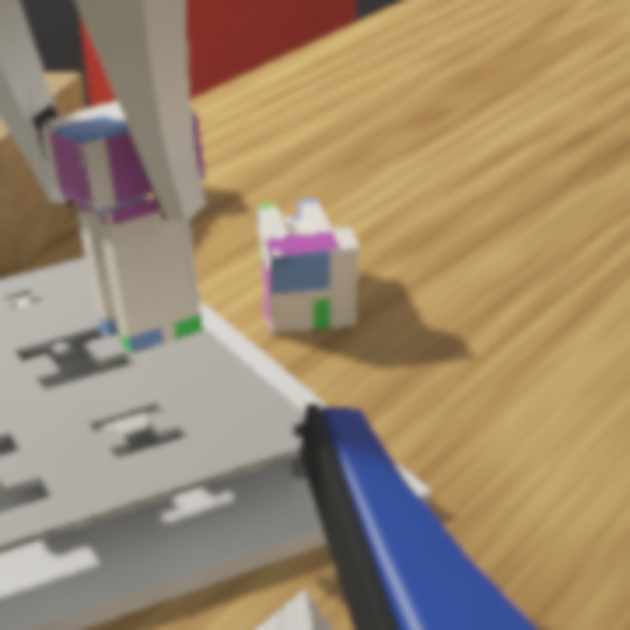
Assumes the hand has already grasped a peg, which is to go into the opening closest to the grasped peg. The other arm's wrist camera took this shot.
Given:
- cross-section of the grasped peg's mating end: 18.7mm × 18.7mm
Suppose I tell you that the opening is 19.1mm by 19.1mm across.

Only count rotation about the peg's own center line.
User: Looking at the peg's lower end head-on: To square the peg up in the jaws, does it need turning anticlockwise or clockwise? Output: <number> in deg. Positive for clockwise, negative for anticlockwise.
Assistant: 20
